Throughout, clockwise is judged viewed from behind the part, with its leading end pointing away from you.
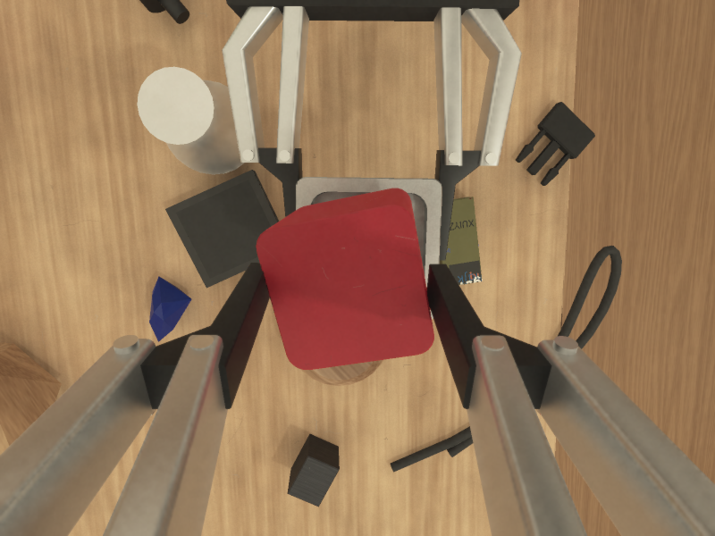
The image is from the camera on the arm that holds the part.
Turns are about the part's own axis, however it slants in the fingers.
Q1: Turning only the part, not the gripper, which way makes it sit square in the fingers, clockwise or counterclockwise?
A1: clockwise
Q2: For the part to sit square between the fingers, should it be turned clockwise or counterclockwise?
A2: clockwise
